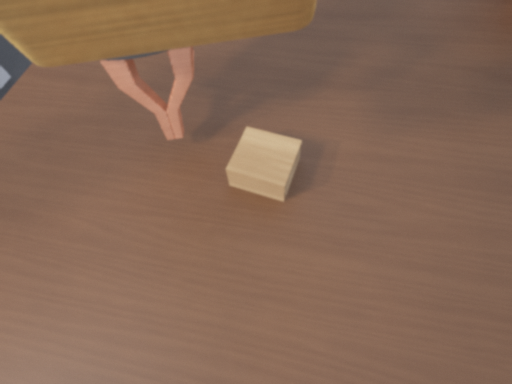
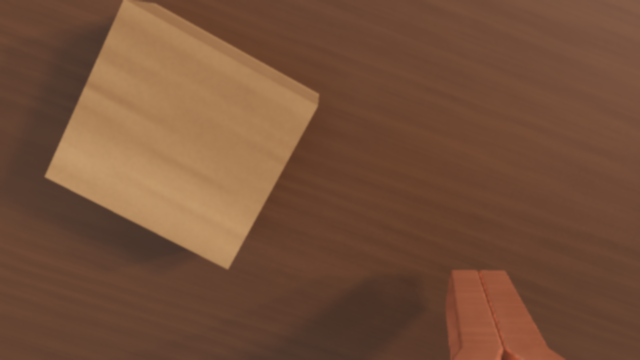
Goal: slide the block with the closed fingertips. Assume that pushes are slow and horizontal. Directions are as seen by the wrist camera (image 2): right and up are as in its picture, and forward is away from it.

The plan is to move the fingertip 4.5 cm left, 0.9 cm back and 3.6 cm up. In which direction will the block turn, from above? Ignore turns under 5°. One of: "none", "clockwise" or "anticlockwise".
anticlockwise

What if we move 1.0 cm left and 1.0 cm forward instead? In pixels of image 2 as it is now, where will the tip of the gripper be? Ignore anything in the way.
(416, 281)
